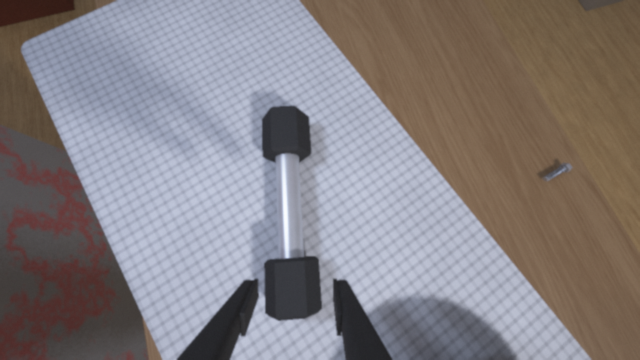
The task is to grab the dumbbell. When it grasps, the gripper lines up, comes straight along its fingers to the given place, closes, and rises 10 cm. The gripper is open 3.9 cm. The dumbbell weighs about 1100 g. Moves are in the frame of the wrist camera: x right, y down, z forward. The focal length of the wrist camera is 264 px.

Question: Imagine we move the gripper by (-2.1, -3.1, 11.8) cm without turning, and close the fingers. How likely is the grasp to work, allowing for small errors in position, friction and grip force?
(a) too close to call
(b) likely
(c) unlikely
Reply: a
